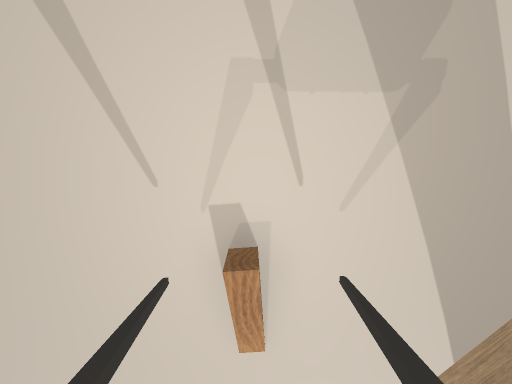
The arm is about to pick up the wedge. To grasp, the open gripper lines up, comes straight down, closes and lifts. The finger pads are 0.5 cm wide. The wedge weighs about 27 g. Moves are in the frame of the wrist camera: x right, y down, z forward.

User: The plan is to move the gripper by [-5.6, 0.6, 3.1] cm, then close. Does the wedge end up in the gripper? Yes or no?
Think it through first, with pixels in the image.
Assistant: Open fingertips: [114, 269] and [250, 268]
Their height above the table: 1.3 cm
Way in: a finger hits the wedge at [250, 279].
Answer: No
